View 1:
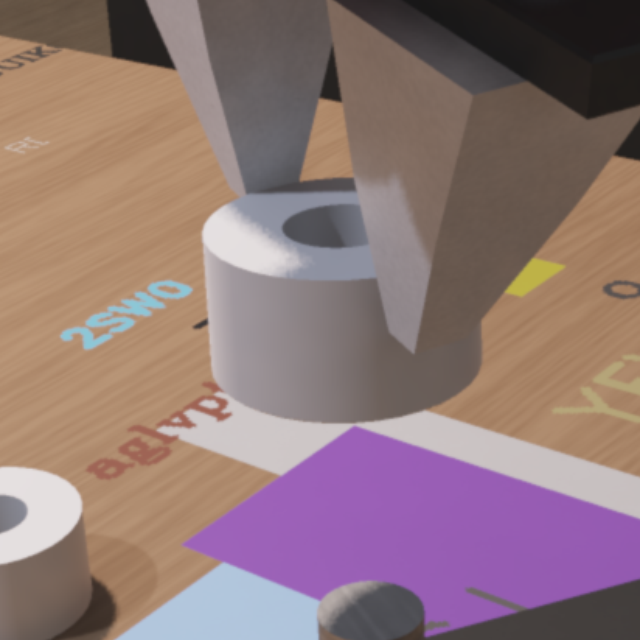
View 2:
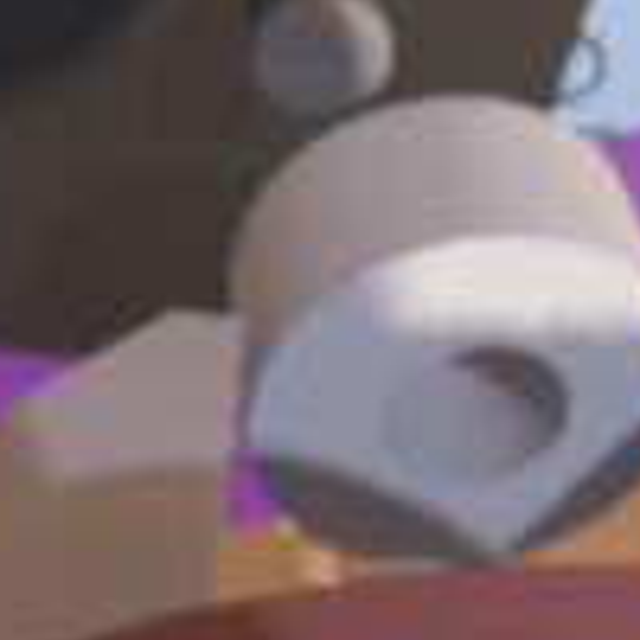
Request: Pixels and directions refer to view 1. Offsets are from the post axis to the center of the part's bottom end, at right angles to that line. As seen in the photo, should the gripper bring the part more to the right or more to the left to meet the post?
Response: It should bring it more to the right.
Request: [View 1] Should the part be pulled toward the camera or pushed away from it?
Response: pulled
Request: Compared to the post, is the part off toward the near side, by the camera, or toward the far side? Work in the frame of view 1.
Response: Toward the far side, 6.3 mm.
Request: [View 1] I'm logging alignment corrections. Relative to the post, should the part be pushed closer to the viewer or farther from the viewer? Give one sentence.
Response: It should be pushed closer to the viewer.
